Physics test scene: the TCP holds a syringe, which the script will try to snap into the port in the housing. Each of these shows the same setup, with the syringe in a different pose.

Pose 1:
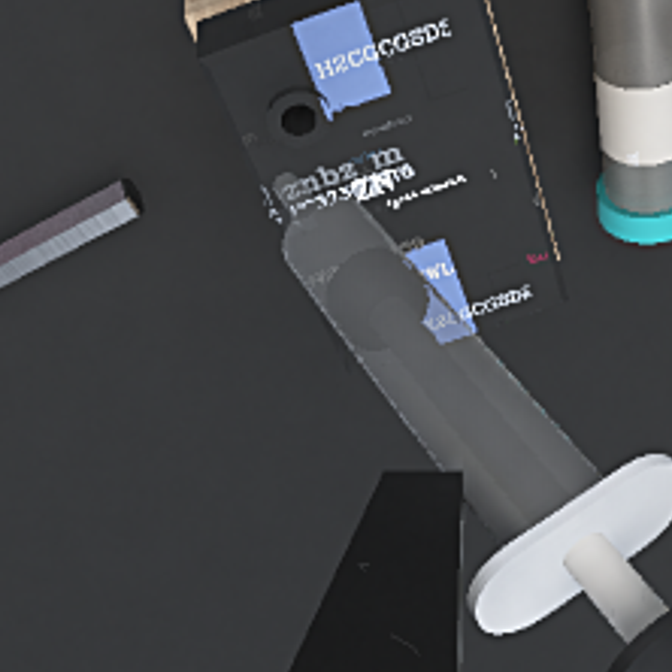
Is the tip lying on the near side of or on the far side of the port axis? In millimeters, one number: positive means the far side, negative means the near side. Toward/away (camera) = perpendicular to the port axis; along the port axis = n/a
-0.7

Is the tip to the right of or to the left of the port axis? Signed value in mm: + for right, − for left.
-3.4

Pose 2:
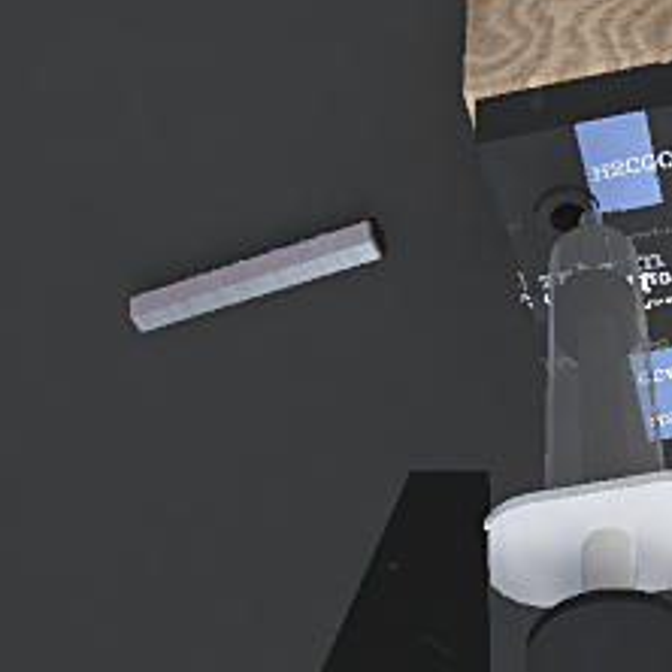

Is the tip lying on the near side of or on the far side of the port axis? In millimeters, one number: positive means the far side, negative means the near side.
-0.5

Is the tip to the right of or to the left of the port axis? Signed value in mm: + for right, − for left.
3.5

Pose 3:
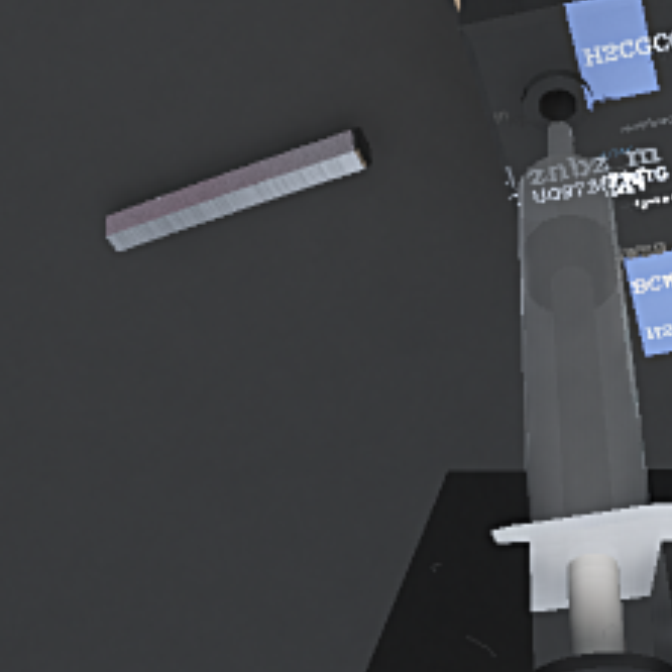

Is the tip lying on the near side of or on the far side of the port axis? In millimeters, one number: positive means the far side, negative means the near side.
3.0

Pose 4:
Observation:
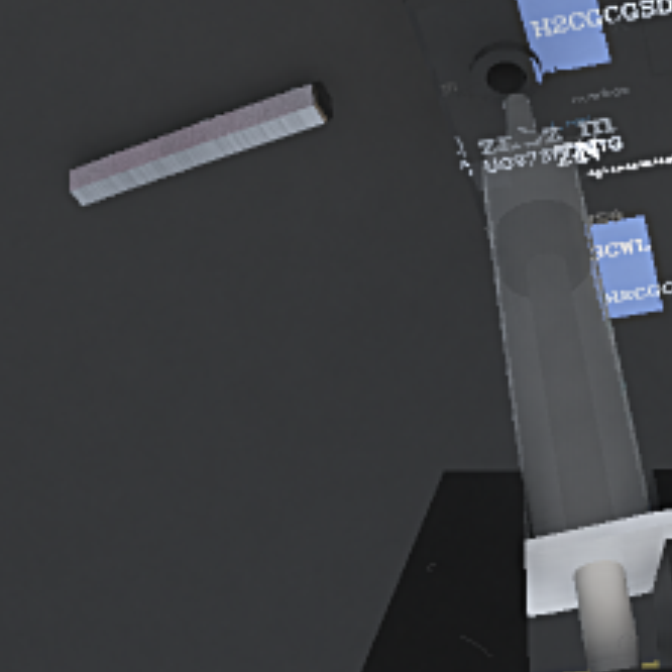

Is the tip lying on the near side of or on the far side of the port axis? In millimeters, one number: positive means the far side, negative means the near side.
3.0

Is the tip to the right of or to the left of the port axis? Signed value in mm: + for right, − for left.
1.5
